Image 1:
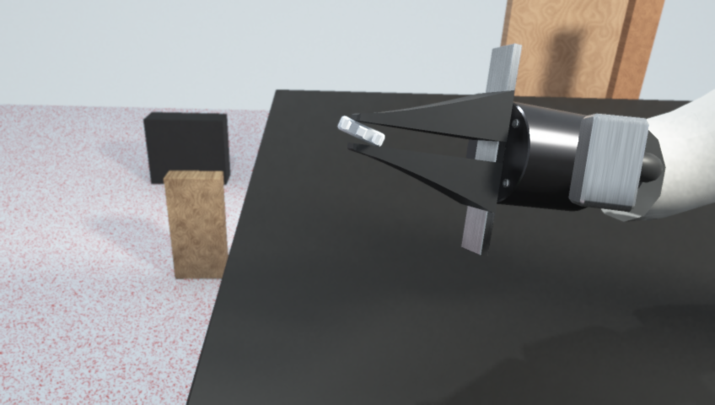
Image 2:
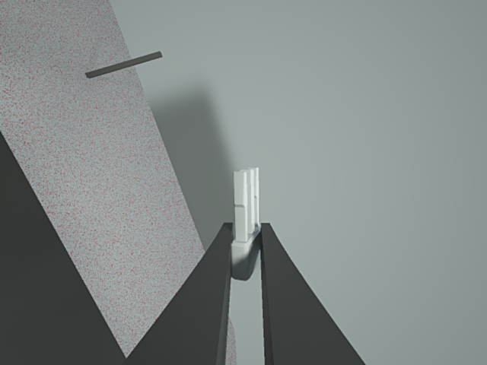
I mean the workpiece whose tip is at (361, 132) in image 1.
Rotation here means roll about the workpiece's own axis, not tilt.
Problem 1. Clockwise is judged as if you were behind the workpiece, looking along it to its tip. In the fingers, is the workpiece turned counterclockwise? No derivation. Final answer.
yes

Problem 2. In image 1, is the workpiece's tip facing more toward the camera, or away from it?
toward

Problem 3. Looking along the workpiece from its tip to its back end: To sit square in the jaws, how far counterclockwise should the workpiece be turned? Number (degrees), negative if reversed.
17

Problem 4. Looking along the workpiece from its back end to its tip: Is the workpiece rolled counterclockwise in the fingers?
yes
